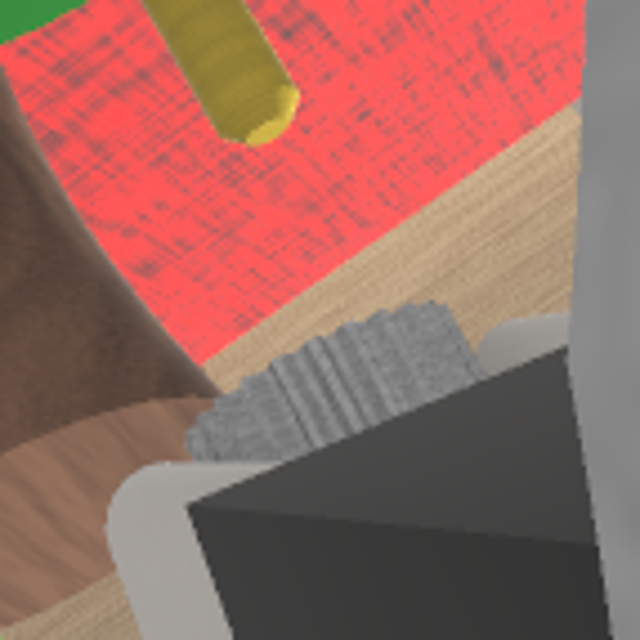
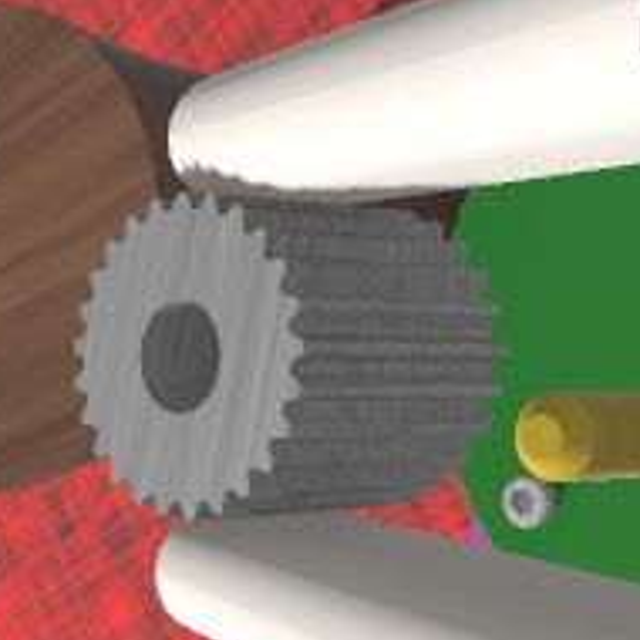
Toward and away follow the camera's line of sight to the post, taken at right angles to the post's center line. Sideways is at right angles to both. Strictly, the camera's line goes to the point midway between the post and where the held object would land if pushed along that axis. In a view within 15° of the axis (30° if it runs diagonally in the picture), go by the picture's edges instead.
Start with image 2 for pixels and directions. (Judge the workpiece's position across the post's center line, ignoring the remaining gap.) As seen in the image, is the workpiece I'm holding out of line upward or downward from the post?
upward
